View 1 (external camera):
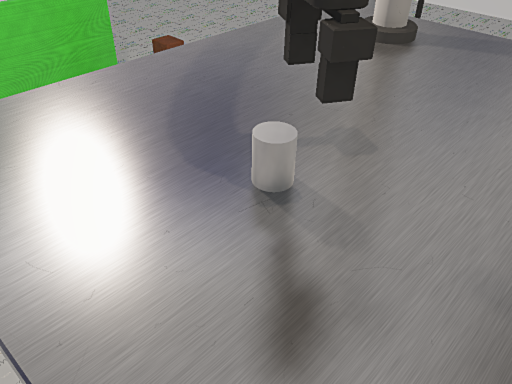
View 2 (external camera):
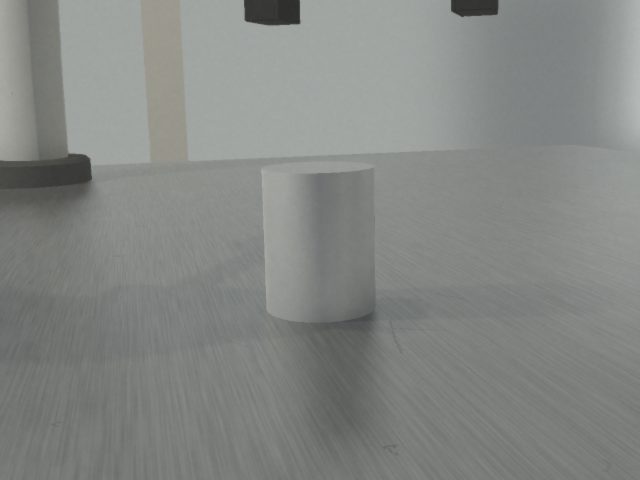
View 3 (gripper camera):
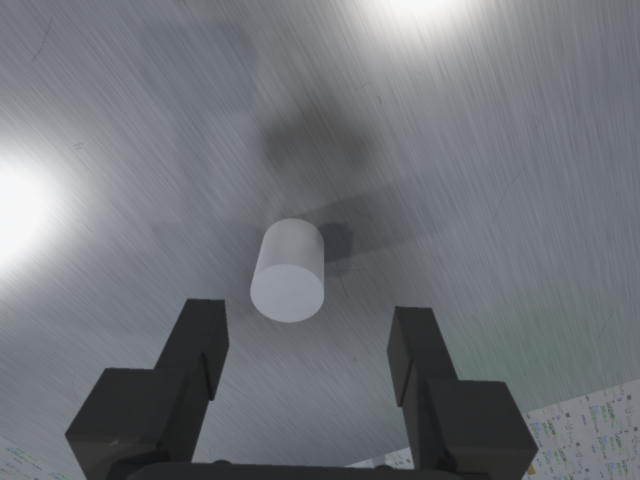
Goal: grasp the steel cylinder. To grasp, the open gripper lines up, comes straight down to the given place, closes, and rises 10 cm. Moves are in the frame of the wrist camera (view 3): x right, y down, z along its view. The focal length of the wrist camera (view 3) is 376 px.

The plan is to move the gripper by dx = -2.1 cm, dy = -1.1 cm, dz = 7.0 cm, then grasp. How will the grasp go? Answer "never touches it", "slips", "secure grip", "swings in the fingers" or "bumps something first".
secure grip

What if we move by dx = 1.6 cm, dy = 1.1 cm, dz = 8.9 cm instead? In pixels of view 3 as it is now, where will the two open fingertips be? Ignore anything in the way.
[290, 308] and [389, 312]

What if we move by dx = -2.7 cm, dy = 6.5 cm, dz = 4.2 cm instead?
[192, 440] and [317, 444]

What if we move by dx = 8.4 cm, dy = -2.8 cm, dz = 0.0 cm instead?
[459, 244] and [620, 250]

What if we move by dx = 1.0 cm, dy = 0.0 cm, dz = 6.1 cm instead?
[275, 297] and [388, 301]

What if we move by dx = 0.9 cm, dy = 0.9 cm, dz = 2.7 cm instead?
[262, 330] and [398, 335]

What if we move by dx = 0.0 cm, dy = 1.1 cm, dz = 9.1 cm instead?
[264, 307] and [362, 311]

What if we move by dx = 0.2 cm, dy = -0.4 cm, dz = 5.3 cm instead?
[257, 292] and [375, 296]
